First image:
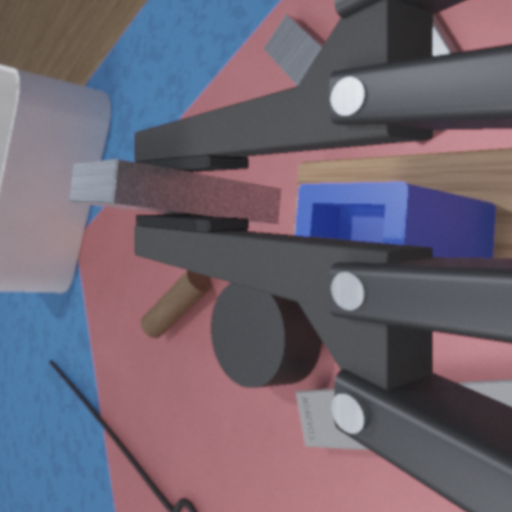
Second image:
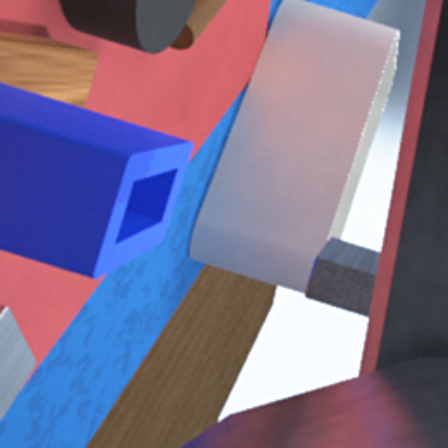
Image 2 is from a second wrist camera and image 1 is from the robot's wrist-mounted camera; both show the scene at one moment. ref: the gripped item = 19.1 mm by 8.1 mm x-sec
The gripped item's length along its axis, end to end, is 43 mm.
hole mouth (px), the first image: (344, 225)
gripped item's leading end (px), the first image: (250, 205)
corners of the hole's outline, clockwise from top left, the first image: (312, 202), (385, 204), (382, 251), (309, 244)
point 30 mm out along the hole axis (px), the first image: (266, 214)
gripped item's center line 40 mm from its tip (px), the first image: (103, 183)
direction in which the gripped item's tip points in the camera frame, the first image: [0.85, 0.12, 0.52]
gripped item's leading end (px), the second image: (317, 264)
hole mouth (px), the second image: (149, 203)
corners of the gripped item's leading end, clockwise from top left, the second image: (330, 236), (319, 272), (303, 297), (315, 256)
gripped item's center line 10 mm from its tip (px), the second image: (365, 279)
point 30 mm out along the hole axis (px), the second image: (290, 247)
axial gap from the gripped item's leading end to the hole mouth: 36 mm
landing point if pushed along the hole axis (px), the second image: (145, 211)
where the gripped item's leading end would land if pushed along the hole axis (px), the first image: (347, 219)
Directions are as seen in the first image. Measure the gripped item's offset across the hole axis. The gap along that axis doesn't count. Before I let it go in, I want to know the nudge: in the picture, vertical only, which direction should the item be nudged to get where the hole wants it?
Down
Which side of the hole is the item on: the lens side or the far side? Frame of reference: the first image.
the lens side
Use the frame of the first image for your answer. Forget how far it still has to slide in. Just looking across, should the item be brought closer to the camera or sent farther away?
farther away
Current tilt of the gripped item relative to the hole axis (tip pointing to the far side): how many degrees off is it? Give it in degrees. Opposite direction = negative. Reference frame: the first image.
0
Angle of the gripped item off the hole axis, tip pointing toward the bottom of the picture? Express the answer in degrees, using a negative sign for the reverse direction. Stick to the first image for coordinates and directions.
0
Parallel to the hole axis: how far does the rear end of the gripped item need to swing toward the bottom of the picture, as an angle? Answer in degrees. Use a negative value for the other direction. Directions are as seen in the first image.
0
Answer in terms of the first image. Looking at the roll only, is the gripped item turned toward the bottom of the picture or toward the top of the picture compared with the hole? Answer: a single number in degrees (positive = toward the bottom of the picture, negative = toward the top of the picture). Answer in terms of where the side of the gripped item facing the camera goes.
0
